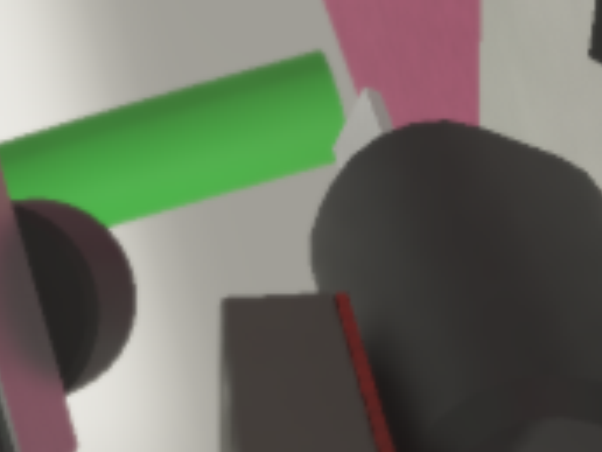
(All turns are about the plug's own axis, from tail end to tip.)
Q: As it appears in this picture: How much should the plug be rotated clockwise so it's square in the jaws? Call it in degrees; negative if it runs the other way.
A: -24
